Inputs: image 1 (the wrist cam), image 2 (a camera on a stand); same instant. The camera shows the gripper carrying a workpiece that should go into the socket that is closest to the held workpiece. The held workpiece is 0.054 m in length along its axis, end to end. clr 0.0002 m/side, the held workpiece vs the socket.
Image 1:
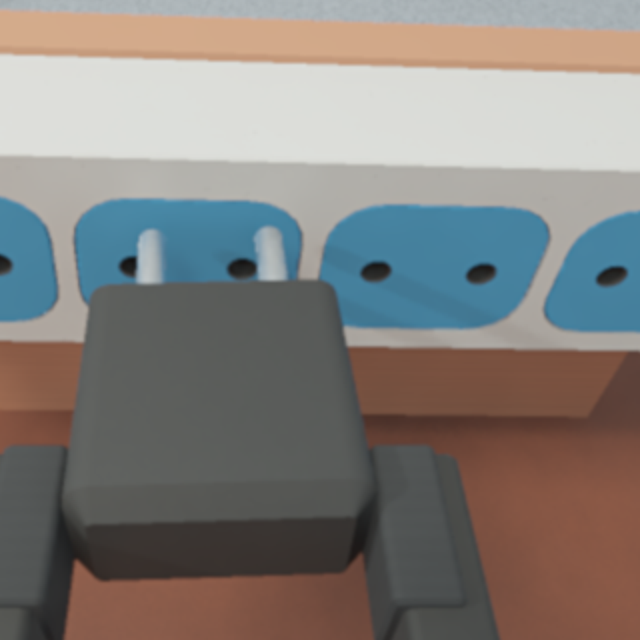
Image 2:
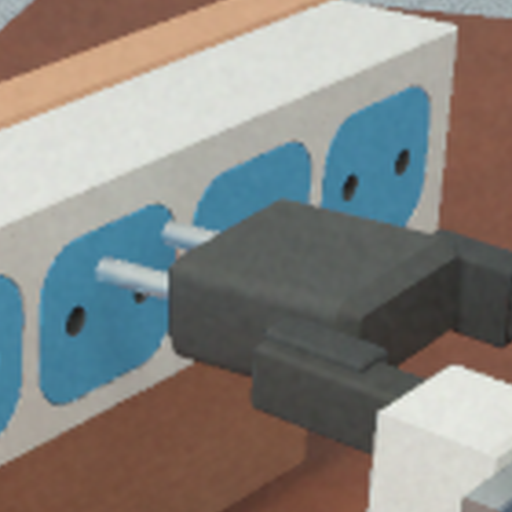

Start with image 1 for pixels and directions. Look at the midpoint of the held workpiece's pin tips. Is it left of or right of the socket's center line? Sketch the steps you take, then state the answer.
Leading end at (210, 236), socket at (188, 268)
Gap along the axis ≈ 2.4 mm
Pushed straight in, it lands at (210, 226)
Its miss has a component of 21.8 px right
Scale that way ≈ 5.82 px/mm
Offset = 21.8 / 5.82 = 3.7 mm
So: right
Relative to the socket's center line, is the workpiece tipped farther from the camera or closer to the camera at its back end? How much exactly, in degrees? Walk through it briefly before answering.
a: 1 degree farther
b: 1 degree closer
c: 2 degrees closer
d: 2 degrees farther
If it were straight, the workpiece would be seen about 42° from end-on
It's seen about 40° from end-on
Its back end leans 42 - 40 = 2° closer to the camera, so its leading end points farther from the camera
So: c
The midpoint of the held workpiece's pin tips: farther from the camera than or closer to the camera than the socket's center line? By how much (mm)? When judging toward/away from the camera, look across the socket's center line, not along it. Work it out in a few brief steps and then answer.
Image 1: leading end at (210, 236), socket at (188, 268)
Image 2: leading end at (135, 250), socket at (109, 304)
Let g be the gap along the axis, d the offset away from image 1's camera, and s the offset to the right in image 1
s ≈ 3.8 mm
In image 1 it looks -5.3 mm out along the axis: 0.7 g + 0.71 d - 0.01 s = -5.3
In image 2 it looks -10.4 mm across the axis (down is positive): 0.87 d - 0.5 s = -10.4
Solving: g = 2.4 mm, d = -9.8 mm
So: 9.8 mm closer
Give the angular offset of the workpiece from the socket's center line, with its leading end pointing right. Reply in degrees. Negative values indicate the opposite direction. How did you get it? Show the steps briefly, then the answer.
Leading end at (210, 236)
50 mm back along its center line: (220, 515)
If it were straight, that would be at (212, 523)
The difference has a component of 7.0 px right
At about 8.55 px/mm, that's 7.0 / 8.55 = 0.8 mm
Its back end leans asin(0.8 / 50) = 1° that way, so its leading end points left
So: -1
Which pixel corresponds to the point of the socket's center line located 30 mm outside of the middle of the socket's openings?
(185, 411)
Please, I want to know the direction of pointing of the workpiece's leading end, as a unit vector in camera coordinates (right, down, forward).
[-0.03, -0.65, 0.76]
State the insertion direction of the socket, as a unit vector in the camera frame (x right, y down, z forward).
[-0.02, -0.67, 0.74]
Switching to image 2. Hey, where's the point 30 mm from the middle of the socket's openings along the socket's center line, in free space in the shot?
(250, 352)
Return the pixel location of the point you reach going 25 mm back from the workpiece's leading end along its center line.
(255, 282)
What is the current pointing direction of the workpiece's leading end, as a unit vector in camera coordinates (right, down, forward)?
[-0.73, -0.26, 0.63]
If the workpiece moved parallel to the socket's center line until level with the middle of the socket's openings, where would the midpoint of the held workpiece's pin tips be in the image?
(124, 247)
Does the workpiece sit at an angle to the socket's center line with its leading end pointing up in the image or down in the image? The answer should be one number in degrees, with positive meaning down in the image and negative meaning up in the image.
2
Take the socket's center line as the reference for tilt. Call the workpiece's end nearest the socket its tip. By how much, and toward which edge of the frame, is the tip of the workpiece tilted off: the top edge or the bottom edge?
2° toward the bottom edge
